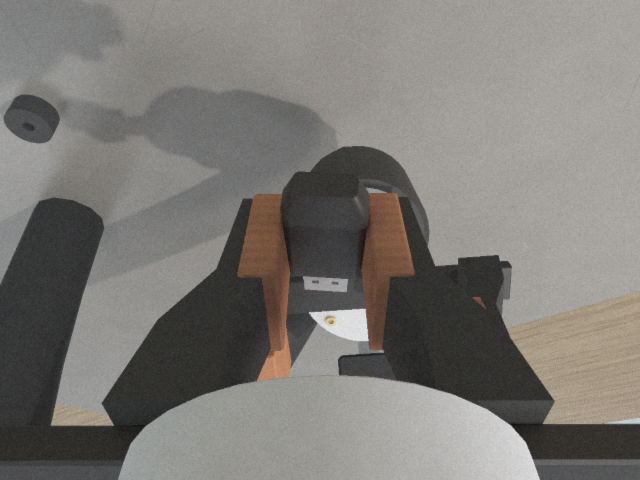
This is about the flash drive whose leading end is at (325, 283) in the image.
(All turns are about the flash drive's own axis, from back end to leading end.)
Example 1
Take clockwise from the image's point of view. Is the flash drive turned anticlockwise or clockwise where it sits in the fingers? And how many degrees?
clockwise, 5 deg
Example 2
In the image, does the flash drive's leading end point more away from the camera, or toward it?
away
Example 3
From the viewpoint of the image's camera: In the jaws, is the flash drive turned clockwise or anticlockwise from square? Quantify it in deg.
clockwise, 5 deg
